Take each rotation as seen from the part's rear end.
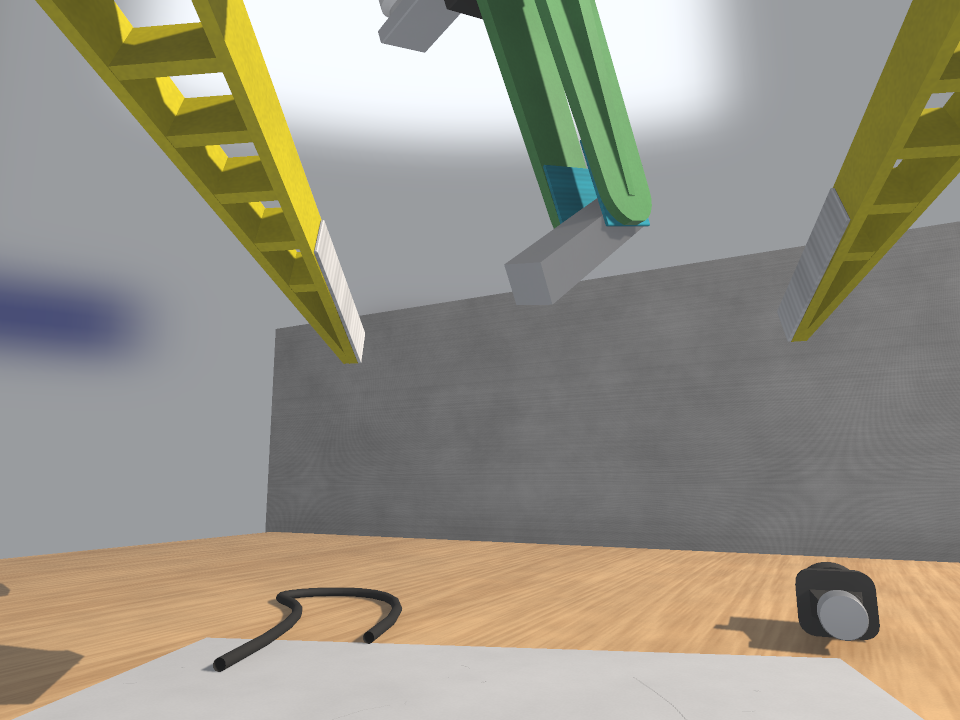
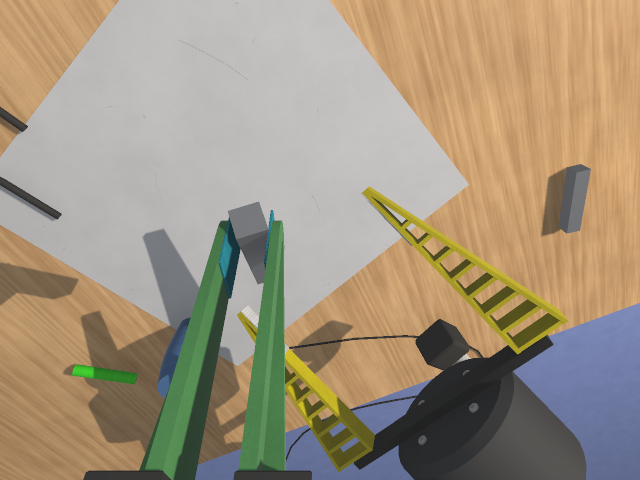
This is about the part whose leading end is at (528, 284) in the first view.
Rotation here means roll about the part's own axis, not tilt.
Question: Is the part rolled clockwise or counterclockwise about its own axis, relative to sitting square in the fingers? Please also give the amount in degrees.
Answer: 19.7° counterclockwise
